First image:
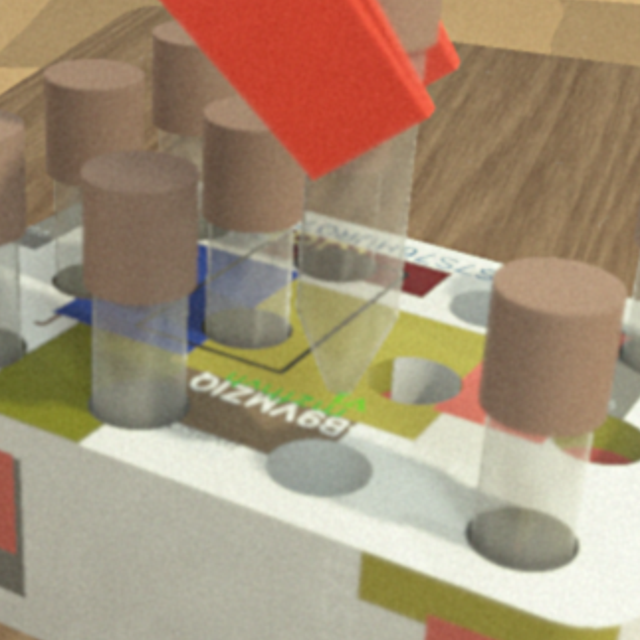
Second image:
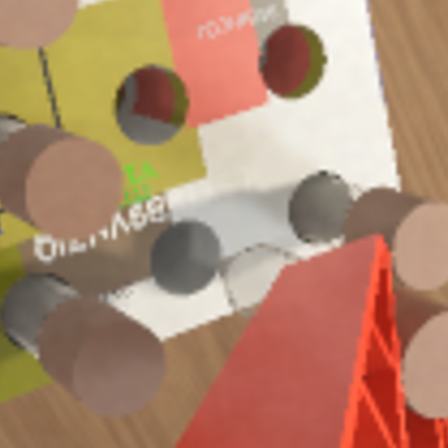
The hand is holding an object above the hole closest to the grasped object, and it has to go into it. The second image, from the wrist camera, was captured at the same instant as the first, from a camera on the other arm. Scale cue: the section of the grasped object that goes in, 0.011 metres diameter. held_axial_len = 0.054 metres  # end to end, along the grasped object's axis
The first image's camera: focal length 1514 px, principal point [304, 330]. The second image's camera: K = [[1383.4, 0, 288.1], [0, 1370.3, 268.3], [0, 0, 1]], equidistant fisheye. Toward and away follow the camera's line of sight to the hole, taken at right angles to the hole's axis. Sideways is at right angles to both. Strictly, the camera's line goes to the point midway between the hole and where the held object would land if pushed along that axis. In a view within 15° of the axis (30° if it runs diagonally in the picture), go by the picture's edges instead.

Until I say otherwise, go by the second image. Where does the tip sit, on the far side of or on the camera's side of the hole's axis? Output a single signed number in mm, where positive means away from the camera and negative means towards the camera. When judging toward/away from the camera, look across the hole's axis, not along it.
0.9

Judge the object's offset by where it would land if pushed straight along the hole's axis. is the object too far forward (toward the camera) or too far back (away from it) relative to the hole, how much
too far back, 0.9 mm

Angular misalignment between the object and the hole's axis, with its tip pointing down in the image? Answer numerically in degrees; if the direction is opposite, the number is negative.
0

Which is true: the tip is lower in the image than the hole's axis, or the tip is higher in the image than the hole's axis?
Higher

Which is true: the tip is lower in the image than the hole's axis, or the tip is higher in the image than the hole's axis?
Higher
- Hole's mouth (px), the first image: [319, 467]
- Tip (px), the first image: [340, 388]
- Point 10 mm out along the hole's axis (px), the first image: [324, 392]
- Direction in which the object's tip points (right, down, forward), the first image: [-0.07, 0.88, 0.46]
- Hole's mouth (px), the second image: [186, 258]
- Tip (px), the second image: [226, 266]
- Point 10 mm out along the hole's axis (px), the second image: [215, 272]
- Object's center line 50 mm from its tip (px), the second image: [425, 355]
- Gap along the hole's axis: 10.7 mm
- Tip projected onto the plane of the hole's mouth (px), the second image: [194, 251]
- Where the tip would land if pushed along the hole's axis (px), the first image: [333, 470]
